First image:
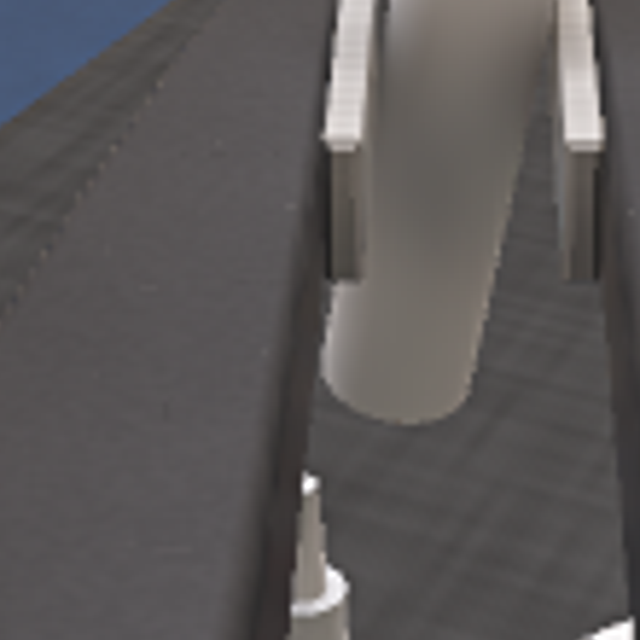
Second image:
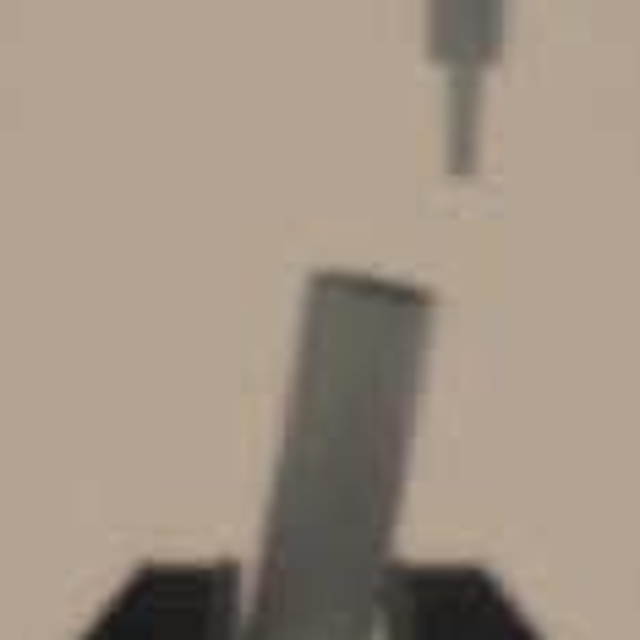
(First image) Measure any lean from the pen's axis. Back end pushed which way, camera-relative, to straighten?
Away from the camera.
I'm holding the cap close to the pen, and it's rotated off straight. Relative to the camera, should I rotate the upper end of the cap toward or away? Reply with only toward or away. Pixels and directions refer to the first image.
away
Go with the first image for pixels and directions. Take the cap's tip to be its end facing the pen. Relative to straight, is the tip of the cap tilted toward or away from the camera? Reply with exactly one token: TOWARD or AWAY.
AWAY
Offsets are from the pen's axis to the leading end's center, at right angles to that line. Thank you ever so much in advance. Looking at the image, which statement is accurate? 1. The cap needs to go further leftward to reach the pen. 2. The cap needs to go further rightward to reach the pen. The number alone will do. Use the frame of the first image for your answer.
1
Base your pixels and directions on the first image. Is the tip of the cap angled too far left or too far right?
Too far left
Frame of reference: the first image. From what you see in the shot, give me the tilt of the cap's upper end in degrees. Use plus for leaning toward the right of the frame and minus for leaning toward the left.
9°
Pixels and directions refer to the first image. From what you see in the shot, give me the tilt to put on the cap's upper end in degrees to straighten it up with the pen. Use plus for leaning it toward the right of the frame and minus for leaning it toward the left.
-9°
